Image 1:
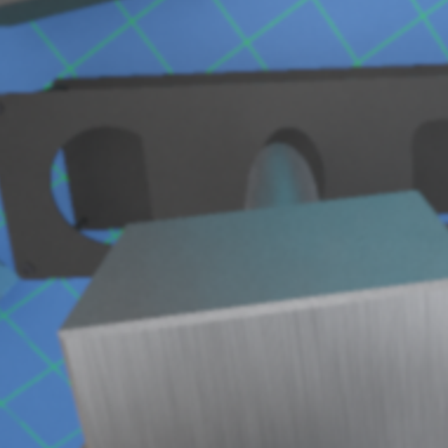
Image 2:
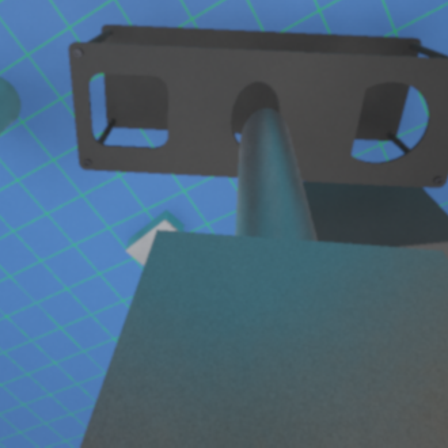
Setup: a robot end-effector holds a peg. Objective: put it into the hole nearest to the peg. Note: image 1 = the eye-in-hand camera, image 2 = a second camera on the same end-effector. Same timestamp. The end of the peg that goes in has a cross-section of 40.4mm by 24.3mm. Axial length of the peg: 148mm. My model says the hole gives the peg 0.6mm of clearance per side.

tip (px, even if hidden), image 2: [264, 146]
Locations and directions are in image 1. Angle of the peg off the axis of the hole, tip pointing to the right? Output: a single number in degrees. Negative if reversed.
-5
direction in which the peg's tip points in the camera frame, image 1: [-0.14, -0.29, 0.95]
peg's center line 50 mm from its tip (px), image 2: [270, 205]
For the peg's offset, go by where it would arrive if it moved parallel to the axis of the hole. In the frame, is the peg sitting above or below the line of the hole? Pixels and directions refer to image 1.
Above
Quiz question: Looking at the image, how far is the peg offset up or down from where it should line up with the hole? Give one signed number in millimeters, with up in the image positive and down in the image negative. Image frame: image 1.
+1.5 mm
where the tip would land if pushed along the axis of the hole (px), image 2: [257, 121]
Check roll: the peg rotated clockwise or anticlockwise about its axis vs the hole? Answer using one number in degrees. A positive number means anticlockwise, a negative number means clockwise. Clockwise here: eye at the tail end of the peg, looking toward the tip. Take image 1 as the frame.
3
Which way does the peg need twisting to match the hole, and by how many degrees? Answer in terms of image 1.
Clockwise, 3°
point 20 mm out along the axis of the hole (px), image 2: [259, 133]
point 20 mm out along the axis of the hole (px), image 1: [287, 192]
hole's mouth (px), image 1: [291, 179]
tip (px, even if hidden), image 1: [282, 197]
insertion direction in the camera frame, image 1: [-0.05, -0.29, 0.96]
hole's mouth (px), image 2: [255, 118]
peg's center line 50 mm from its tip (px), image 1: [285, 245]
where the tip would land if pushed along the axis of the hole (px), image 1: [288, 176]
